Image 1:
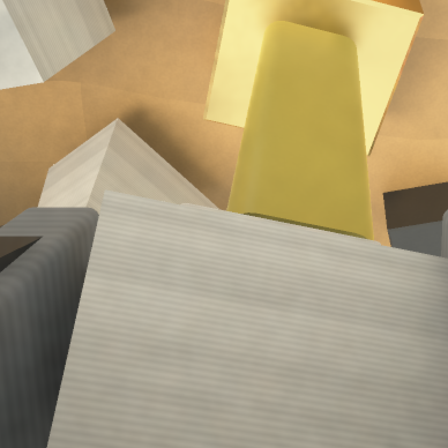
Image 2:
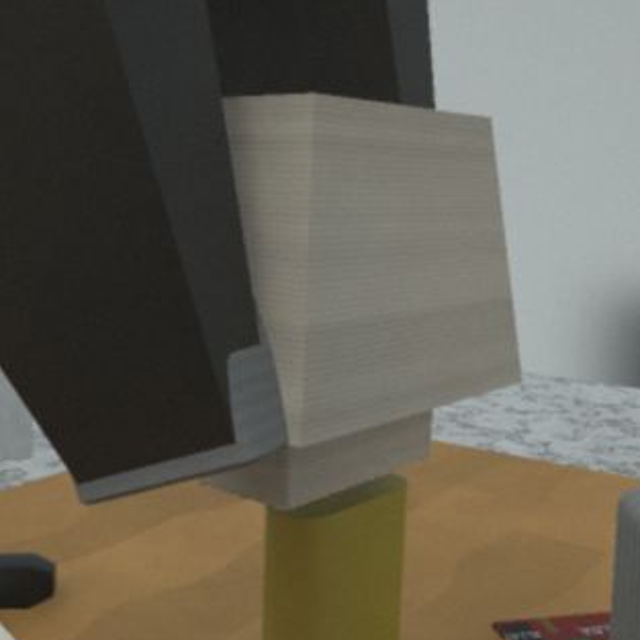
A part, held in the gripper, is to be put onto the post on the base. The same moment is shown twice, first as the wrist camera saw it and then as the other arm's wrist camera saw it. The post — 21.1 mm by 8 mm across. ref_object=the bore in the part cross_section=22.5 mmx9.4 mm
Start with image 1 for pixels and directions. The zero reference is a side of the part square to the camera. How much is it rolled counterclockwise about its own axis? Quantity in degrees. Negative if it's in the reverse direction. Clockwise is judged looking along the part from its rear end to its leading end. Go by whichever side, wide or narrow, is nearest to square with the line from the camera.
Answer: -7.4

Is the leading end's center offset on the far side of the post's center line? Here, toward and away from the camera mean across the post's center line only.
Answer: No

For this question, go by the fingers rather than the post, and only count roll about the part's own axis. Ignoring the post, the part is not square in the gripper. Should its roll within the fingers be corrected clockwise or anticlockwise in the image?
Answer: Anticlockwise

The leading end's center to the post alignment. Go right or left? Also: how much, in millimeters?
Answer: Right, 3.3 mm

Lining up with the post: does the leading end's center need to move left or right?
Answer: Right
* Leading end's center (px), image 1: (273, 257)
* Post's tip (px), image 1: (299, 244)
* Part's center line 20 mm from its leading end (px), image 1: (257, 398)
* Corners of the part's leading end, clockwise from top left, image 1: (180, 199), (383, 240), (355, 307), (167, 272)
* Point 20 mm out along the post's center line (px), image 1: (292, 377)
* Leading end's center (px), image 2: (320, 470)
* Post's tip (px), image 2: (339, 492)
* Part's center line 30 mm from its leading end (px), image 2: (327, 195)
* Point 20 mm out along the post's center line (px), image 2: (347, 318)
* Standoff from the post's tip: 3.3 mm
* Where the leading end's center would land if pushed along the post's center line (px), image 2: (319, 499)
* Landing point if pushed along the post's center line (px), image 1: (275, 239)

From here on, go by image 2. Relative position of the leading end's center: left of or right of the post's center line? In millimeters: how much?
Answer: Left, 2.3 mm

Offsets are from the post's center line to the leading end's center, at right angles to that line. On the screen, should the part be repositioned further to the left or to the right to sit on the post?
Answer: It should be repositioned further to the right.
